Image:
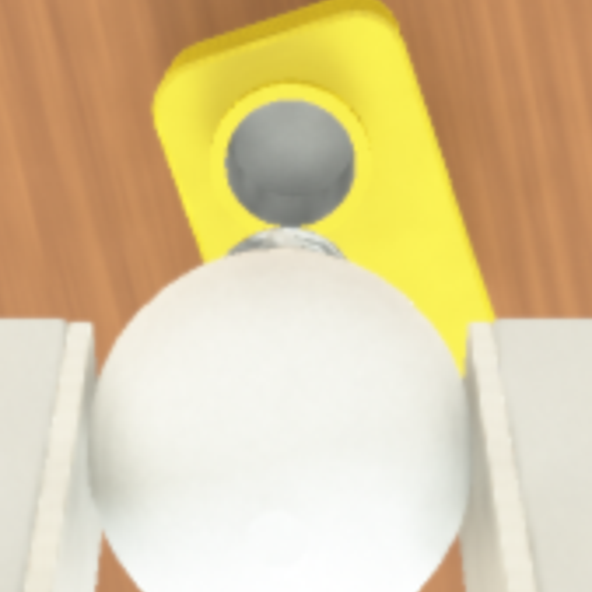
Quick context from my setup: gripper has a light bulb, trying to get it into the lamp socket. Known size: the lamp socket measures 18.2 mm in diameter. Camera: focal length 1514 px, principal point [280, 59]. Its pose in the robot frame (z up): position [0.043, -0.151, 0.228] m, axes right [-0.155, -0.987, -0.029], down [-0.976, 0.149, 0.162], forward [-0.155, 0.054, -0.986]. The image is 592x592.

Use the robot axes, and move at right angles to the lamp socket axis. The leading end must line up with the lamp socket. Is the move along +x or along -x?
+x
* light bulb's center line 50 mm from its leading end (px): [278, 511]
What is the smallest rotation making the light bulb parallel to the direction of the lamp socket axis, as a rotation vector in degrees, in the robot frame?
[-1, 2, 0]
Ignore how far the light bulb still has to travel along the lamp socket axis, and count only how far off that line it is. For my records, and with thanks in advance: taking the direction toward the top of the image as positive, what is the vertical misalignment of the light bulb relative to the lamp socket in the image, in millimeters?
-5.9 mm
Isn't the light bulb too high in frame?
No
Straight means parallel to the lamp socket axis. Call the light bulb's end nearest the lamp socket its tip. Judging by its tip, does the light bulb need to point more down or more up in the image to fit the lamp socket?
down
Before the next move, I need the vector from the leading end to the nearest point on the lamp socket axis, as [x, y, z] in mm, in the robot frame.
[5.9, -0.6, 0.0]
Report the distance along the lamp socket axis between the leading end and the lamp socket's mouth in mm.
Unclear from nearly end-on: about 28 to 50 mm. A look from the side would help.
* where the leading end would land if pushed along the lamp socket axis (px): [292, 205]
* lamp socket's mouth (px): [290, 163]
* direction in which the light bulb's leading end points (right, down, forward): [0.01, -0.20, 0.98]
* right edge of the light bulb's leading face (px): [352, 294]
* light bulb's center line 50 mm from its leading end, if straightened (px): [268, 489]
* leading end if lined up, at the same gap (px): [282, 244]
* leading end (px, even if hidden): [284, 294]
